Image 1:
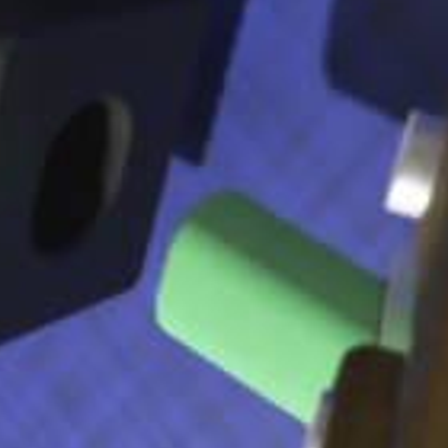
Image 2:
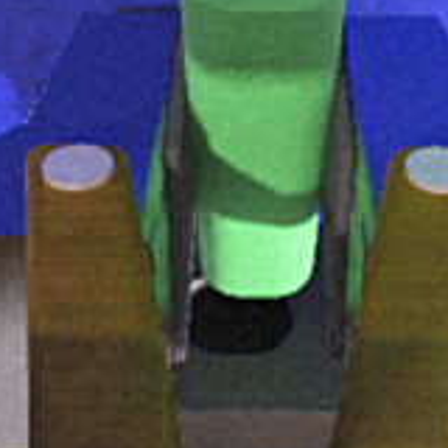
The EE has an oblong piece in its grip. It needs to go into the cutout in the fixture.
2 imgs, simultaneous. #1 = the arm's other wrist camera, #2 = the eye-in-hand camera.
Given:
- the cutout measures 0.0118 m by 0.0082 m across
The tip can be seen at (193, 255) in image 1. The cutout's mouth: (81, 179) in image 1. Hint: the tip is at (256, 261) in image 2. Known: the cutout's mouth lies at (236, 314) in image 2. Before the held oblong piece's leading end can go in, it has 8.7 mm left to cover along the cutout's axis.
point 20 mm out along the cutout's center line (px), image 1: (314, 318)
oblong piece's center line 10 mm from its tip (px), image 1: (306, 326)
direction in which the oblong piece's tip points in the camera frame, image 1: [-0.81, -0.49, 0.32]
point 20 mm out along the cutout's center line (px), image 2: (234, 235)
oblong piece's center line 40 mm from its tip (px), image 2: (261, 65)
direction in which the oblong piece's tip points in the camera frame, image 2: [-0.01, 0.51, 0.86]
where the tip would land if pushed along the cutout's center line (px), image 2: (255, 294)
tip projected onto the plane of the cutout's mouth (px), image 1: (96, 197)
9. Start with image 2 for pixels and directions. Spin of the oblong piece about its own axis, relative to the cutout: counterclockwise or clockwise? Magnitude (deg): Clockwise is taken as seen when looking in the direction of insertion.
0.0°
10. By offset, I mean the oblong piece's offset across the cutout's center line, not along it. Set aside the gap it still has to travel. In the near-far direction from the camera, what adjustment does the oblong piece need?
Move it nearer the camera.
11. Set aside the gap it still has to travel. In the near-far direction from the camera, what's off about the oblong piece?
It's too far from the camera.
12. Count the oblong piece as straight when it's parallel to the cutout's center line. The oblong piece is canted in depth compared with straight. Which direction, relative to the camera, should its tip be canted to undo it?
Toward the camera
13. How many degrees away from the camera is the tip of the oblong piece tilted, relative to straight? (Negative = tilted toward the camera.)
2.3°
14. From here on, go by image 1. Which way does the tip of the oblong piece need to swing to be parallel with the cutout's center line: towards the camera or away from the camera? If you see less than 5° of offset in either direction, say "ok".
ok
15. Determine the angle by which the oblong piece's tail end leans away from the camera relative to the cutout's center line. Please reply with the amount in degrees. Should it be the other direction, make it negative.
-1.8
